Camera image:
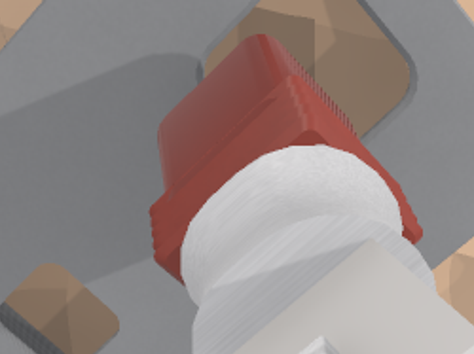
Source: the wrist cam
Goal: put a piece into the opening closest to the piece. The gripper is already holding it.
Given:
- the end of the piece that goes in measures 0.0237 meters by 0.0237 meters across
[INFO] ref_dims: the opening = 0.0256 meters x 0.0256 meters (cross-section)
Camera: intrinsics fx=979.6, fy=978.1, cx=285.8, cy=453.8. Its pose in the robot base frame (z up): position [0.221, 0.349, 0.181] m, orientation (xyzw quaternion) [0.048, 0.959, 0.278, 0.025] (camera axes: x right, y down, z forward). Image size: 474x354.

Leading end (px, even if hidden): (255, 132)
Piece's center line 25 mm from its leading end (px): (279, 210)
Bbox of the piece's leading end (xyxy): [150, 24, 356, 225]
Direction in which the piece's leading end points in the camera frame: [-0.15, -0.67, 0.73]
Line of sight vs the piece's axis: 25 degrees
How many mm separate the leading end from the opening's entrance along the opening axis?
Unclear when looking along the axis: about 0 to 7 mm. A look from the side would settle it.
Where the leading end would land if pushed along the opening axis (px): (256, 124)
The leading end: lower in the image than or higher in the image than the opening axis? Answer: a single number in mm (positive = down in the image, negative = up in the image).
7
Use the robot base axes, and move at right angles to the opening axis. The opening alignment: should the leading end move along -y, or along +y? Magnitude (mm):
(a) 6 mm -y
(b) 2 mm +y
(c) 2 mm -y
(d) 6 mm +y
a
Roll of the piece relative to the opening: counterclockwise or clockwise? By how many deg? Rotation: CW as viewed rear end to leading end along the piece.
1 degree clockwise
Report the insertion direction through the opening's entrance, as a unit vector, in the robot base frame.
[0.00, 0.00, -1.00]
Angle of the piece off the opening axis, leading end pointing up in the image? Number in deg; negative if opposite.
10
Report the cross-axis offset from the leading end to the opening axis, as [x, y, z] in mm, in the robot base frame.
[-8.5, -6.0, 0.0]
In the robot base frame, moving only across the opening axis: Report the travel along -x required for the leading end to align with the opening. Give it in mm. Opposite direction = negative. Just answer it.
9
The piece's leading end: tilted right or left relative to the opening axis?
Left
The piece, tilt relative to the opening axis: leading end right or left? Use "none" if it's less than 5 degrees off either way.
Left
